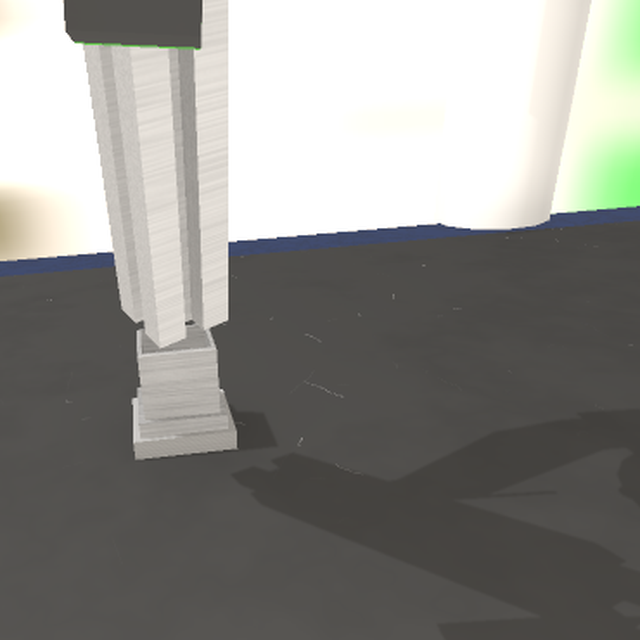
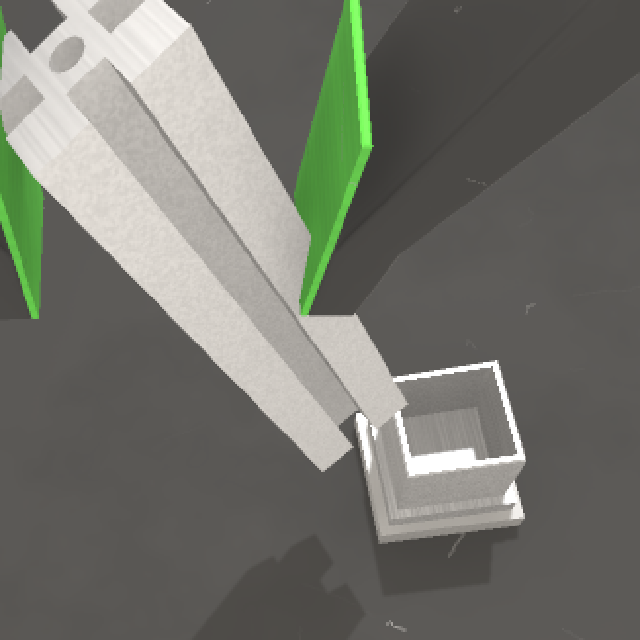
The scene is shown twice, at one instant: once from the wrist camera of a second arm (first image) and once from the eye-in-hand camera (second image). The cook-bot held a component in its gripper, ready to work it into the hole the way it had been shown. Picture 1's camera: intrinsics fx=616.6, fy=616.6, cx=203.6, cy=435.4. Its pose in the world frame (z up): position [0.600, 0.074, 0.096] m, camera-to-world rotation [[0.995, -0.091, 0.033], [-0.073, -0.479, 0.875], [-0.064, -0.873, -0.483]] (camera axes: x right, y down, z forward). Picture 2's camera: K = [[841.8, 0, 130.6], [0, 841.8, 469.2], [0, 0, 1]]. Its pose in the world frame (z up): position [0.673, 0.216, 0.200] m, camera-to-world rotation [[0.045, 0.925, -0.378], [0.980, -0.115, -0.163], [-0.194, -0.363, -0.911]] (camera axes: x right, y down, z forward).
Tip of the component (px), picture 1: (174, 314)
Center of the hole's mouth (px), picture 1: (174, 338)
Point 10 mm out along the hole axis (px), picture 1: (171, 306)
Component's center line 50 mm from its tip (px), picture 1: (158, 106)
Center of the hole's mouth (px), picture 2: (453, 417)
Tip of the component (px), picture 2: (333, 402)
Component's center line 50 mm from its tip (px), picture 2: (237, 277)
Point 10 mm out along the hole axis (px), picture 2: (461, 395)
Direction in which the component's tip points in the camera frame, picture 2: [0.48, 0.30, 0.82]
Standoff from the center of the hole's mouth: 15.3 mm
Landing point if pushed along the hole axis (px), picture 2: (332, 434)
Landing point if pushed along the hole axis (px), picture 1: (179, 369)
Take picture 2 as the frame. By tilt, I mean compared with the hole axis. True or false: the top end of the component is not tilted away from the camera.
True
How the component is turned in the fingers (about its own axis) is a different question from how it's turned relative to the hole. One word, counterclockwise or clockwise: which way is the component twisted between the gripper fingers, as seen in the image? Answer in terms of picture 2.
counterclockwise
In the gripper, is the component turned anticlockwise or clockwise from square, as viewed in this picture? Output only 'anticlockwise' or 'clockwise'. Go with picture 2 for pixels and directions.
anticlockwise
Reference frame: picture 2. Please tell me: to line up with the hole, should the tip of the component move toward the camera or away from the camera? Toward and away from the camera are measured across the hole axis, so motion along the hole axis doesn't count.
Away
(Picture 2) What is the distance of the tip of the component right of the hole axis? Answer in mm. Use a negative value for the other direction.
-23.2
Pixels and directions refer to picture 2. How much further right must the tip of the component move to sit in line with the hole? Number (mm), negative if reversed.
23.2
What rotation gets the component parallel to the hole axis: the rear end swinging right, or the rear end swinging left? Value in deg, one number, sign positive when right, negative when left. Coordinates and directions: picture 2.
16
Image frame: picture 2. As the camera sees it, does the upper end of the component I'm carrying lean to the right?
No
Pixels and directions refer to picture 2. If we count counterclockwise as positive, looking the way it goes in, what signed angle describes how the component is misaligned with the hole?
26°
